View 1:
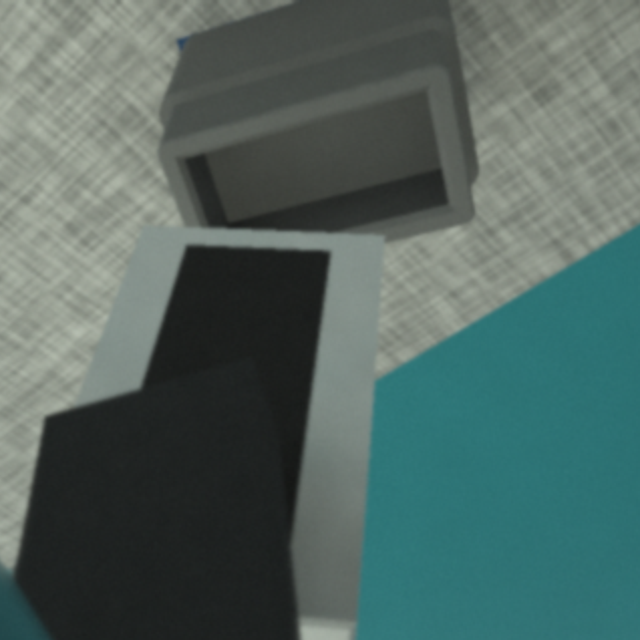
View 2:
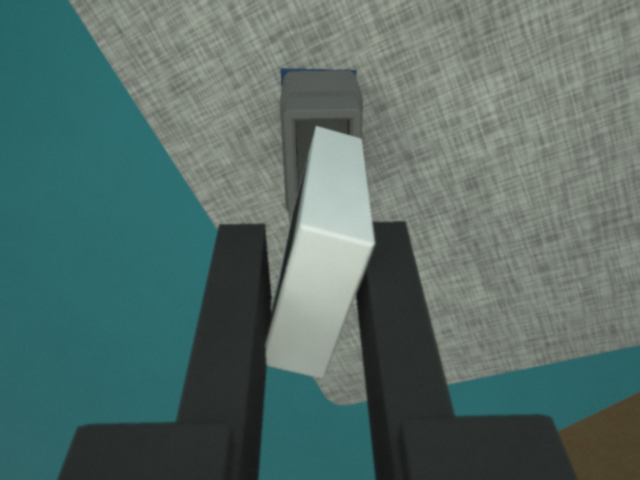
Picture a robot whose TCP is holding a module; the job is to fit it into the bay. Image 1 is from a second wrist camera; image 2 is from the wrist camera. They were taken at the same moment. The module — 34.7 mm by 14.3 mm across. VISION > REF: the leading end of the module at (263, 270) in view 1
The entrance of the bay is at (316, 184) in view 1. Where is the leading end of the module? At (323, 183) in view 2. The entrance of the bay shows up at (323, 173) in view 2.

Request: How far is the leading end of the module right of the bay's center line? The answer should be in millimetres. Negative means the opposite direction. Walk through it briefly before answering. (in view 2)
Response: Tip at (323, 183), bay at (323, 173)
Gap along the axis ≈ 23.9 mm
Pushed straight in, it lands at (321, 154)
Its miss has a component of 0.2 px left
Scale that way ≈ 2.76 px/mm
Offset = 0.2 / 2.76 = 0.1 mm
So: -0.1

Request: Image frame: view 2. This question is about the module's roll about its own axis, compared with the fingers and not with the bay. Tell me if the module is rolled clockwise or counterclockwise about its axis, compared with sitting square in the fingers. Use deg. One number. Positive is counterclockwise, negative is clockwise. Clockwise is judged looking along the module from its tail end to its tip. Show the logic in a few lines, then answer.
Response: Across its tip, its midline runs from (303, 178) to (343, 188)
Square in the fingers, that would run from (303, 183) to (344, 183)
So it's rolled about 16° clockwise
So: -16

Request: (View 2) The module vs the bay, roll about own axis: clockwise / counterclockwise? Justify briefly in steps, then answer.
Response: Across its tip, its midline runs from (303, 178) to (343, 188)
Matched to the bay, that would run from (303, 183) to (344, 183)
So it's rolled about 16° clockwise
So: clockwise

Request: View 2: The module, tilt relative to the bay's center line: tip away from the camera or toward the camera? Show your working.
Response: If it were straight, the module would be seen about 25° from end-on
It's seen about 21° from end-on
Its tail end leans 25 - 21 = 4° toward the camera, so its tip points away from the camera
So: away

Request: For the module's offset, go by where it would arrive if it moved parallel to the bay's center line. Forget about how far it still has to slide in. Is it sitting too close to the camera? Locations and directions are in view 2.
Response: Yes

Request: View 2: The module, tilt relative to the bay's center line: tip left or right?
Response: right
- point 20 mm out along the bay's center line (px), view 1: (312, 243)
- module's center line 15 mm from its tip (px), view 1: (250, 332)
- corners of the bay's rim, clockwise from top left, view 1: (183, 161), (427, 93), (449, 207), (220, 263)
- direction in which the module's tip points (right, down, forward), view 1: [0.15, -0.71, 0.69]
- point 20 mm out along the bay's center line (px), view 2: (324, 198)
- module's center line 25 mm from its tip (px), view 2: (320, 216)
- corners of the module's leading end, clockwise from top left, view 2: (317, 127), (358, 139), (329, 233), (291, 223)
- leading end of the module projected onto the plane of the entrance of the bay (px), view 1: (273, 198)

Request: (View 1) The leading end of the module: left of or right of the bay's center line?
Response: left
